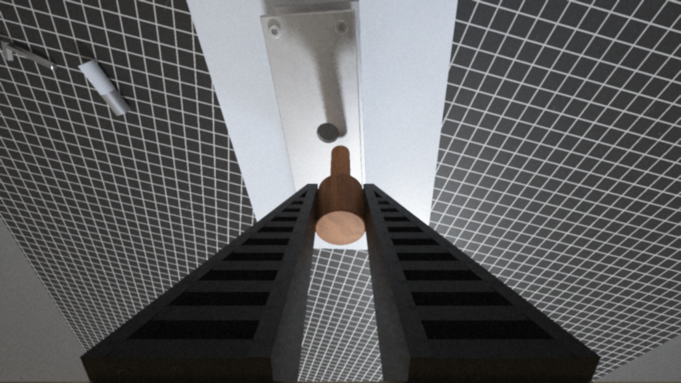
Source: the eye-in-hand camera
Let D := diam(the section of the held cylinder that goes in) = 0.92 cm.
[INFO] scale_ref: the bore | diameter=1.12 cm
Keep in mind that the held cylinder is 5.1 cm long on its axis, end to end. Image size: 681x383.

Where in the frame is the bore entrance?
[327, 133]
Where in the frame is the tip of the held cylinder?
[340, 152]
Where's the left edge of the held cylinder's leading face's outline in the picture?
[332, 151]
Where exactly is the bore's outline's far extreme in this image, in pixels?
[325, 142]
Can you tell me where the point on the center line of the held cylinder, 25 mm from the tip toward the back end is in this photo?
[340, 184]
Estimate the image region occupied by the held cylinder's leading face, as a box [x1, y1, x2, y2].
[332, 145, 348, 160]
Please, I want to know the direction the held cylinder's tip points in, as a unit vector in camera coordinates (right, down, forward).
[0.00, -0.63, 0.78]
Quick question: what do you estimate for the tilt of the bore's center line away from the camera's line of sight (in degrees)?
29
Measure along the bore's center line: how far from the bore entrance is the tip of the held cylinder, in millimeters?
6 mm
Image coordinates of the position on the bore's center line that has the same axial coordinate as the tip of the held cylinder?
[325, 139]
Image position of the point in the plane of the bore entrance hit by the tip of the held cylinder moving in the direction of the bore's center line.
[341, 146]
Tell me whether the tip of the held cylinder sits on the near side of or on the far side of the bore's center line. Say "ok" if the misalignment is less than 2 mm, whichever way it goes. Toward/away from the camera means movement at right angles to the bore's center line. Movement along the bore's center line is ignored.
Far side
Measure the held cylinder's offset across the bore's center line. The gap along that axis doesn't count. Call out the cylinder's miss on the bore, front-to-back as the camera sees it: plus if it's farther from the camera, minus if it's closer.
+5 mm
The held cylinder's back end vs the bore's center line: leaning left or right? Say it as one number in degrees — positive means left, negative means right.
-6
